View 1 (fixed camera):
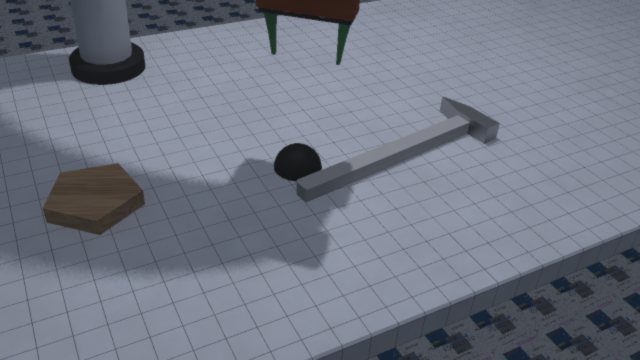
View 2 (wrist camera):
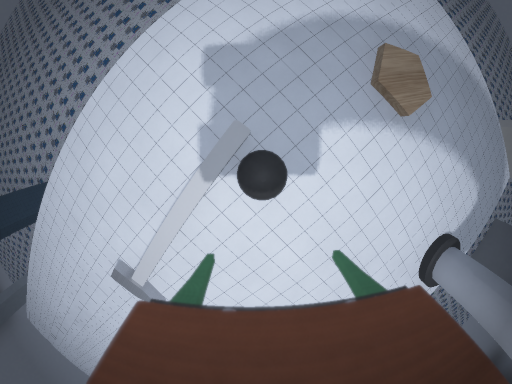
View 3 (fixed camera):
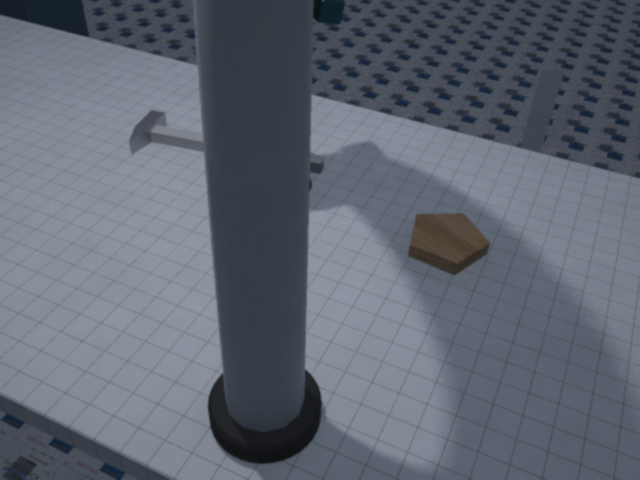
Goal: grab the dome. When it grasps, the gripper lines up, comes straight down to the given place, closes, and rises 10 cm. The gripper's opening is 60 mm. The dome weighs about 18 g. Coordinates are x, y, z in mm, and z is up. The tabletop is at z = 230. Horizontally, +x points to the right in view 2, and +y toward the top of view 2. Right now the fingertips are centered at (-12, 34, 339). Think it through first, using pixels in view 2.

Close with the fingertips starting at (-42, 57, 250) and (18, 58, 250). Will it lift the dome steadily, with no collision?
Open fingertips: (231, 180) and (299, 179)
Their height above the table: 20 mm
Way in: clear.
The fingers overlap it by 5 mm from their tips.
They meet a corner or a slope.
That's too steep for friction to hold.
Answer: No.
